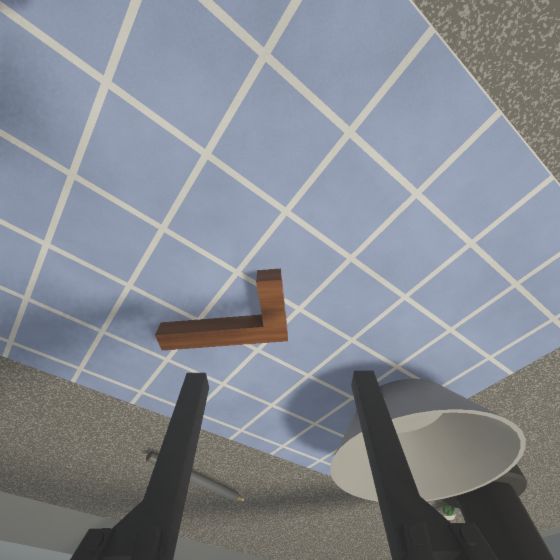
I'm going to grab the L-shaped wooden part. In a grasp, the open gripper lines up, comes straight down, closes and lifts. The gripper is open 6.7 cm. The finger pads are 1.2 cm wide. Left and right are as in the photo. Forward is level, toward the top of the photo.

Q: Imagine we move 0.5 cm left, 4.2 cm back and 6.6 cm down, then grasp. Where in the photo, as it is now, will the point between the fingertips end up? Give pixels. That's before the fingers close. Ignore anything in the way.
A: [271, 340]

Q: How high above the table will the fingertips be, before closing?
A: 0.6 cm

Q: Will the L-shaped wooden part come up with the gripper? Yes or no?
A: No

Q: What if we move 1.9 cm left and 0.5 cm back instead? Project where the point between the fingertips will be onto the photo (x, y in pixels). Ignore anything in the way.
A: [240, 386]

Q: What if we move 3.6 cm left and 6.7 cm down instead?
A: [222, 293]

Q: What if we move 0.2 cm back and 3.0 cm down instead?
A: [279, 336]

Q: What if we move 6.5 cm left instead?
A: [139, 380]
